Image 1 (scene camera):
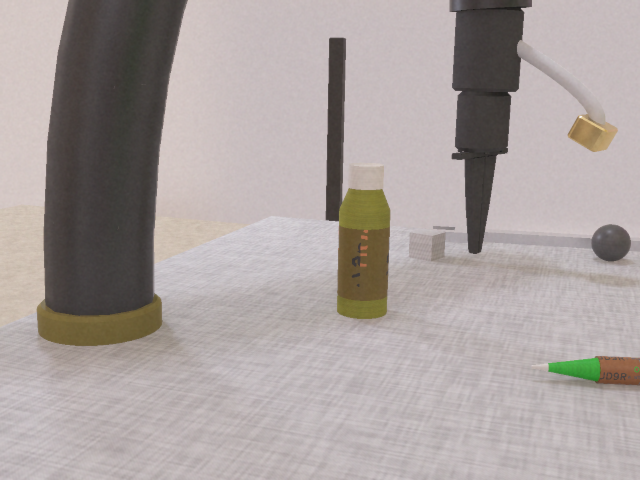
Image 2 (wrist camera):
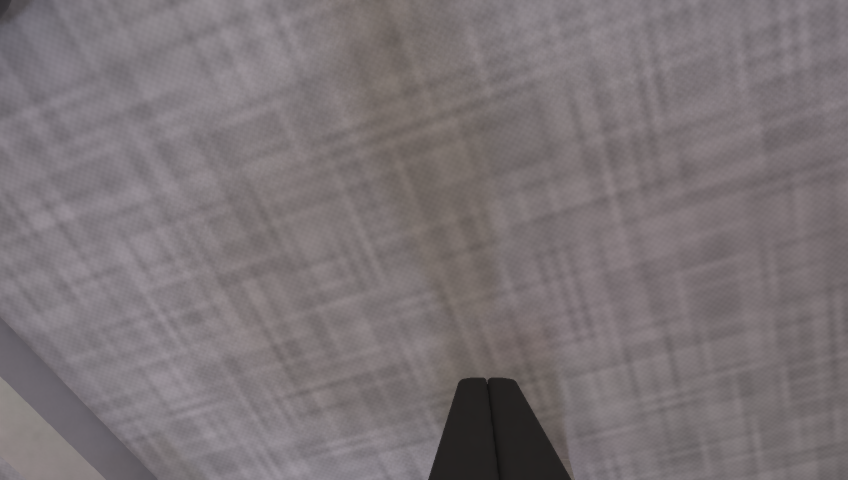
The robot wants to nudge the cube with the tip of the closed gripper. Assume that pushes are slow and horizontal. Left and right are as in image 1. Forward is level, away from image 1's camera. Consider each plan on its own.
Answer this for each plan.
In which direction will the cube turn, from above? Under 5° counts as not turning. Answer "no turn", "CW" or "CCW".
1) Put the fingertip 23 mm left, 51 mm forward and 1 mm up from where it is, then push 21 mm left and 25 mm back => no turn
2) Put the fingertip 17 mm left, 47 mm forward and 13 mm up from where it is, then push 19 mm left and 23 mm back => CW
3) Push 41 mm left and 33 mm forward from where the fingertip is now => CCW
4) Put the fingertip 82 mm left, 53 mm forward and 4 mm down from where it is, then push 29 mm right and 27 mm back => no turn
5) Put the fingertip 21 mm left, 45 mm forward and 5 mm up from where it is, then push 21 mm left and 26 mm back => CW
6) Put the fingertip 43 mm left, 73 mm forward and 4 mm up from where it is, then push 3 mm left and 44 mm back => CCW
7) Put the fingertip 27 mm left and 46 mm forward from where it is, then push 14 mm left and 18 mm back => no turn
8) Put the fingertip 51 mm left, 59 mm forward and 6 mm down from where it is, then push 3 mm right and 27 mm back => no turn
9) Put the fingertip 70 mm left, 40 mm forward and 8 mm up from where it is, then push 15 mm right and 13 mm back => no turn
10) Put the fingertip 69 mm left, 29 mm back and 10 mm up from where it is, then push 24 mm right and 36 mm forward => CCW
